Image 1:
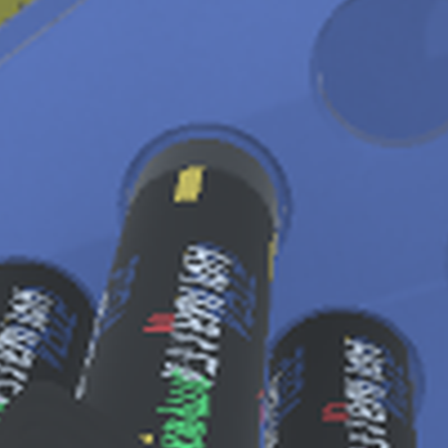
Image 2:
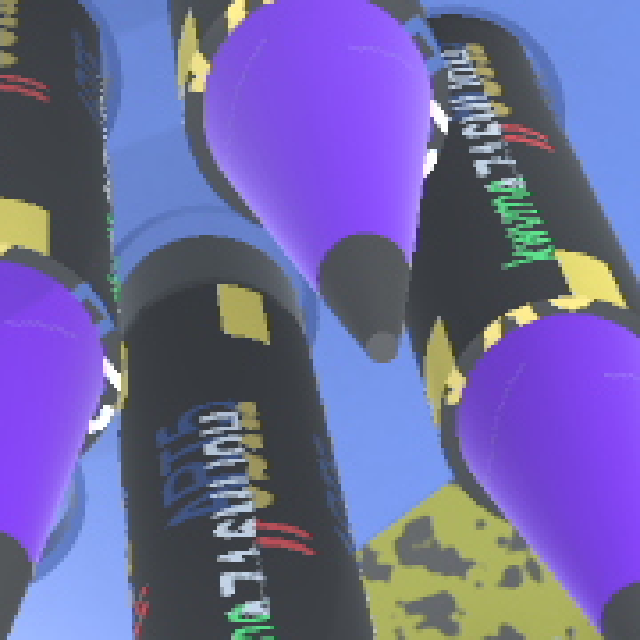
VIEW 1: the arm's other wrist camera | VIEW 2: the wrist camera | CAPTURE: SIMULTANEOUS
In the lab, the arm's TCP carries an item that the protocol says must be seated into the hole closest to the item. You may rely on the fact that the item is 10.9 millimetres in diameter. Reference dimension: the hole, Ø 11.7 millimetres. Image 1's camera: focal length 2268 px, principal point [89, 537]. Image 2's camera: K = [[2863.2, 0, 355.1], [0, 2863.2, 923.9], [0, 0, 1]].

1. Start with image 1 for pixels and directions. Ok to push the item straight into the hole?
Yes. It's lined up and straight, so slide it straight in.

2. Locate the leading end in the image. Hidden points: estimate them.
[204, 206]

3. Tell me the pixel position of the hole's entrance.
[204, 208]

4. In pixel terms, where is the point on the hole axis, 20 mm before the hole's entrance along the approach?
[190, 297]

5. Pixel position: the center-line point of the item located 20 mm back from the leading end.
[188, 296]

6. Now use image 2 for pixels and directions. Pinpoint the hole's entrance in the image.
[205, 316]

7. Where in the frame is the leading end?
[205, 321]

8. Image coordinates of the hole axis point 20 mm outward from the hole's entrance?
[224, 459]

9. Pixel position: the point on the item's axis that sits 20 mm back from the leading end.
[226, 463]

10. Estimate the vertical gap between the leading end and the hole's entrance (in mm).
0.2 mm

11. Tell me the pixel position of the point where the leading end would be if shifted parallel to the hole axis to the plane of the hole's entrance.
[205, 320]

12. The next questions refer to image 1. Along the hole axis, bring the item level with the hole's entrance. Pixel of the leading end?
[204, 205]
